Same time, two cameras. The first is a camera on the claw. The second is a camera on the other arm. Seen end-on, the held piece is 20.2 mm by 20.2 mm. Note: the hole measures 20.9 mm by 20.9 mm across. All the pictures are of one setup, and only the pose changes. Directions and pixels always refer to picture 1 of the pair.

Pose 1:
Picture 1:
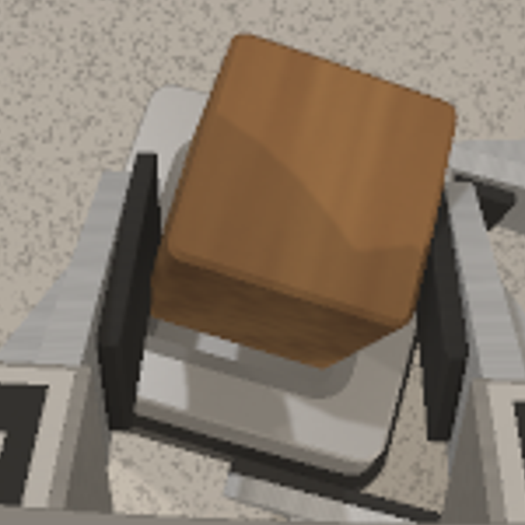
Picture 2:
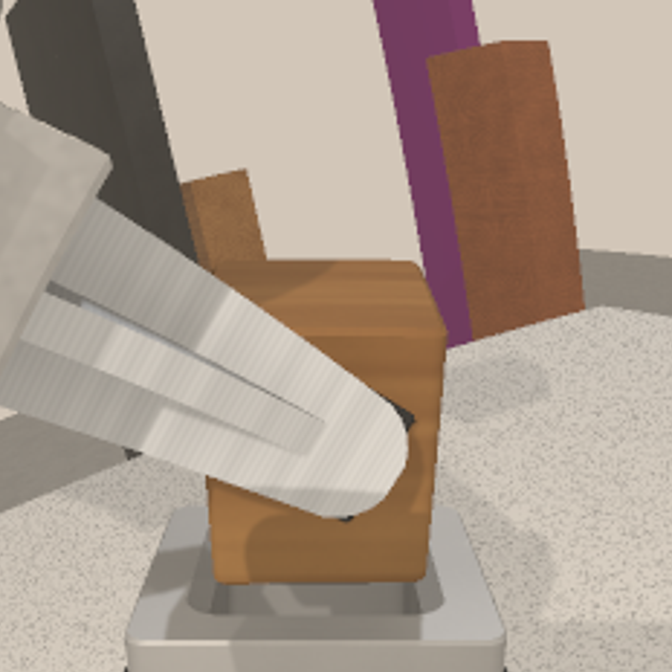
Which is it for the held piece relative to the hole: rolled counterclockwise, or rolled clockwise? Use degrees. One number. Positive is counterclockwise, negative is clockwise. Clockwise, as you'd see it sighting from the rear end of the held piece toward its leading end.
1

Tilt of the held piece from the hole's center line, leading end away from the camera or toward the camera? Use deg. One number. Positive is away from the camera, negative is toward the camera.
4

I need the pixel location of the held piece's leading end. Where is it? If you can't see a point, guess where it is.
(260, 250)

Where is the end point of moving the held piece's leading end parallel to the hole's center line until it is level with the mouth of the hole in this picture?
(261, 260)

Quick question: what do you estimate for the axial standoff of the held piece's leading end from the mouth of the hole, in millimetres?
3.8

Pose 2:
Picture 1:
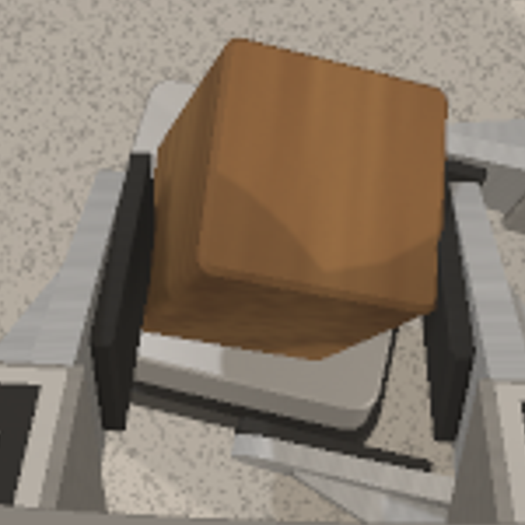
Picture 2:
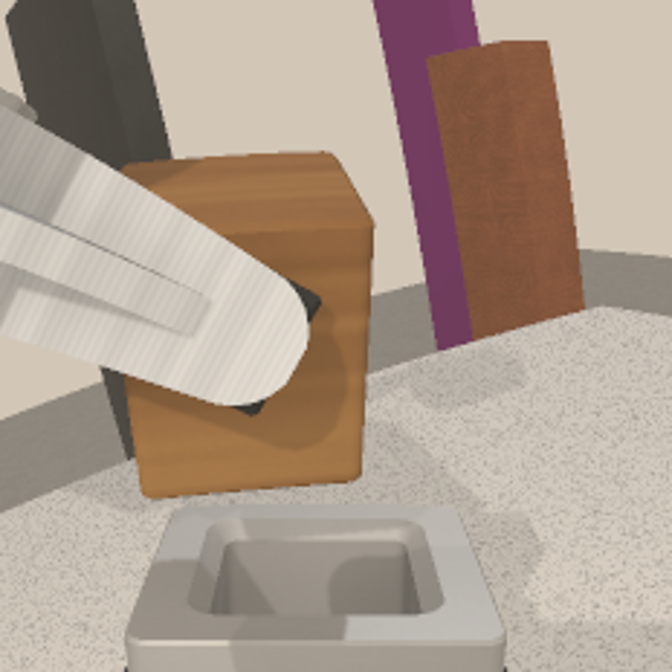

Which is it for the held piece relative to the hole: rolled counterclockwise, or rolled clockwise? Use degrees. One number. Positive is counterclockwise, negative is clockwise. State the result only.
8

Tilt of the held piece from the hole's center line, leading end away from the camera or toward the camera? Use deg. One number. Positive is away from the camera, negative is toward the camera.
5

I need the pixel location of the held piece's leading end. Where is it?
(241, 251)

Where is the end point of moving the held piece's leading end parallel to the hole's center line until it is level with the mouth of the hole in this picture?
(243, 291)

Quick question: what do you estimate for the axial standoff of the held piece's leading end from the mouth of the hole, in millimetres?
14.0

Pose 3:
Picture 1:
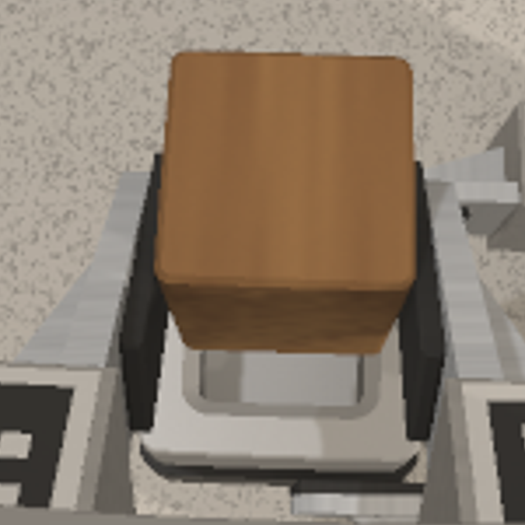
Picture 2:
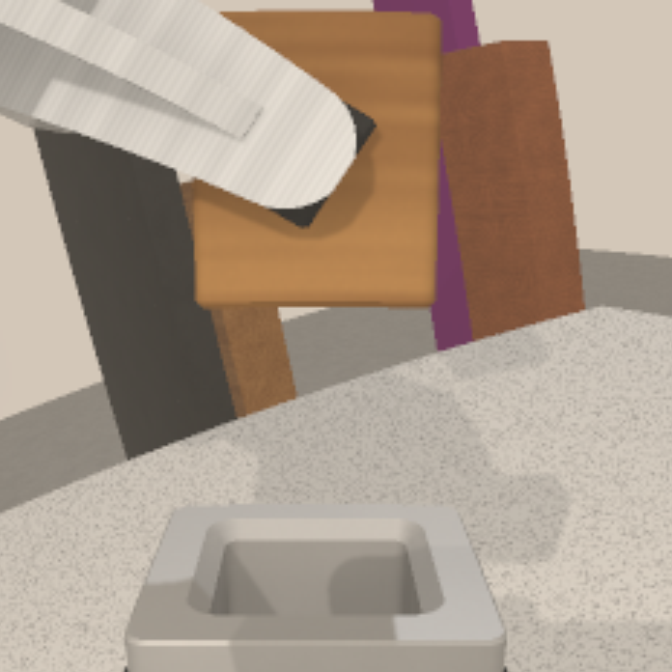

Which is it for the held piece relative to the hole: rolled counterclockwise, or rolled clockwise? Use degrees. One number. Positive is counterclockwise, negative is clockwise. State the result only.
0

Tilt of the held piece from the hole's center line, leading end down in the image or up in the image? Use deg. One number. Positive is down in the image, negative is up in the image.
0

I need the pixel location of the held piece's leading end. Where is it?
(285, 256)

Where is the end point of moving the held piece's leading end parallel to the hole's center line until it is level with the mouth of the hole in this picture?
(283, 320)

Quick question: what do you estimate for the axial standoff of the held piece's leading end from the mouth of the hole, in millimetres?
27.8

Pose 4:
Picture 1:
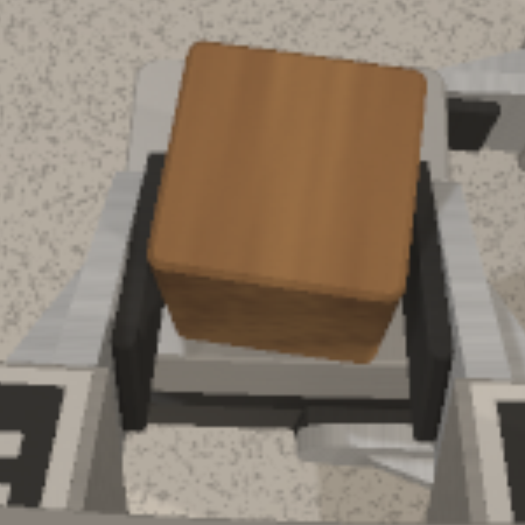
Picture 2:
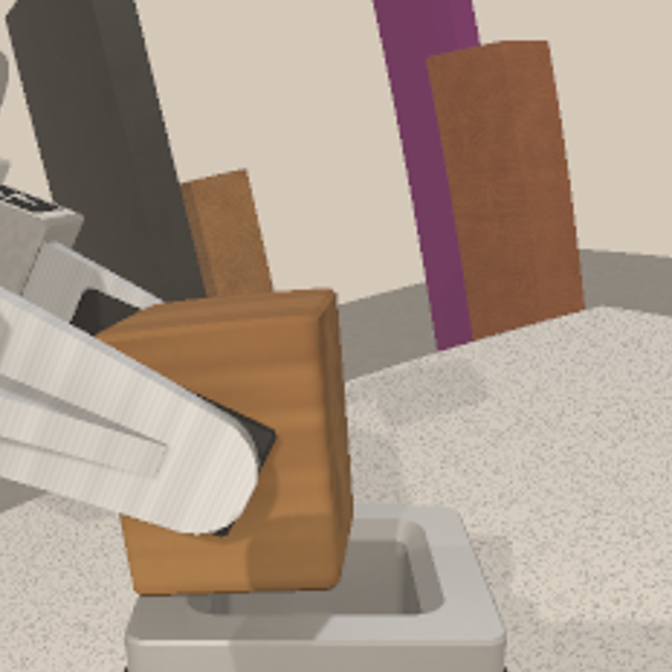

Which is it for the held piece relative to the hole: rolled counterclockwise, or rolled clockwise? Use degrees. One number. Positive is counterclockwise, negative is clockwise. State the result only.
-7

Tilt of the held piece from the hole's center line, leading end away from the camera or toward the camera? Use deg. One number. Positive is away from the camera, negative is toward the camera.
5

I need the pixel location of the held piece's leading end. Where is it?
(288, 256)

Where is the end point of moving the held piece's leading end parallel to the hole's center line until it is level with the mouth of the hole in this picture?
(287, 260)

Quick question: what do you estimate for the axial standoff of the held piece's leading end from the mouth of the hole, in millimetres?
1.1

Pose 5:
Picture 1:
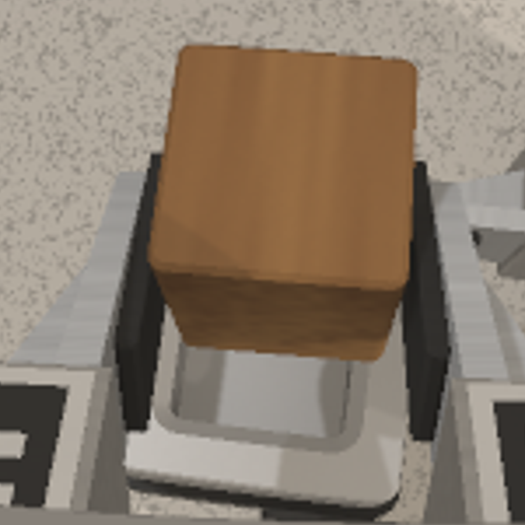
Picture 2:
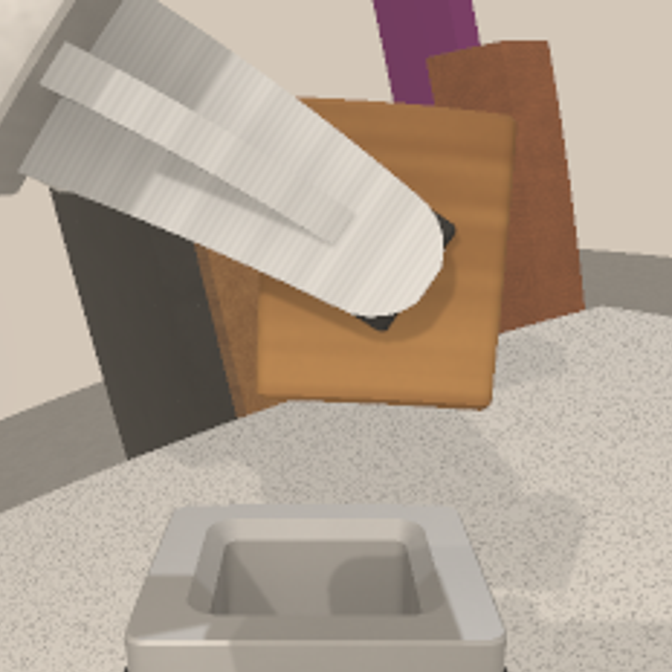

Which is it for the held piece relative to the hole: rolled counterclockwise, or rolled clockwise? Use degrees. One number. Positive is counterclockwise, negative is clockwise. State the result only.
2

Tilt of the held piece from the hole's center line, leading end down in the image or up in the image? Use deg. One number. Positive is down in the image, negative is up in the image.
3

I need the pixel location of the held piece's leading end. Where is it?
(290, 259)

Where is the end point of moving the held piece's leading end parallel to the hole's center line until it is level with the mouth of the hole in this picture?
(288, 303)

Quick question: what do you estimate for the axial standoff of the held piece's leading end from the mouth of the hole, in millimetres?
19.5
